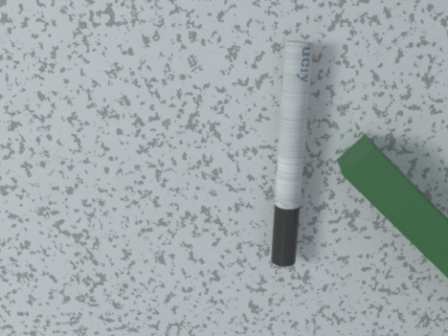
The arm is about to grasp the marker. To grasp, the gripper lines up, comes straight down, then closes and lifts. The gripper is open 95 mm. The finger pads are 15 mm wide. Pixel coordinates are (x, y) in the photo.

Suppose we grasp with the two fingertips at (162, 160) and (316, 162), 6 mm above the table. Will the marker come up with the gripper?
Yes.
